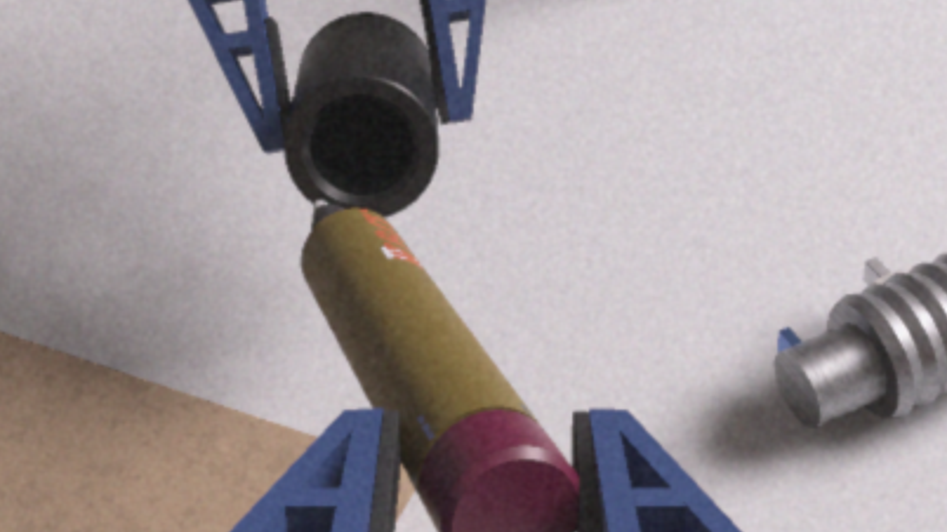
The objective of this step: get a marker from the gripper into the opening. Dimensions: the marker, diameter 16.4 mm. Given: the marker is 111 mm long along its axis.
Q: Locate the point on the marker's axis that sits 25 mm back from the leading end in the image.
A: (348, 252)
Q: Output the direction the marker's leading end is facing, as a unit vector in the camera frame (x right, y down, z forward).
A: [-0.30, -0.33, 0.89]
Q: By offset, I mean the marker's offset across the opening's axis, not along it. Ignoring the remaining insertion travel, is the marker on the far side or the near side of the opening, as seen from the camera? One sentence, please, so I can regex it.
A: It is on the far side.
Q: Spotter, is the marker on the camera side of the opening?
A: No
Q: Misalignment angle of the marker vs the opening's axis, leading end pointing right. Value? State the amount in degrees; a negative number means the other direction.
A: -14
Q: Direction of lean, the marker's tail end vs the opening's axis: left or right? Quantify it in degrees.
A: 14° right
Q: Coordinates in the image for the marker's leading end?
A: (318, 205)
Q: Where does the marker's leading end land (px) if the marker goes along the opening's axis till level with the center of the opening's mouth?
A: (324, 159)
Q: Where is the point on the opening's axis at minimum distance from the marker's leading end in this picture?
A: (358, 195)
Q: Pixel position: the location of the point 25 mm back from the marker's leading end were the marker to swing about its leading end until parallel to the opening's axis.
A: (310, 264)
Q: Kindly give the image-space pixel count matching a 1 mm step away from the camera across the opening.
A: 5.0
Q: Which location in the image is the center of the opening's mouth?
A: (361, 150)
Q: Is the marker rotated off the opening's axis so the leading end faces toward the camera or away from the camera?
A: Away
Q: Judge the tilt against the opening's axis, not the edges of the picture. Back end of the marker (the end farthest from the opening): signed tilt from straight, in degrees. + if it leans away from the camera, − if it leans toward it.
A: -6°
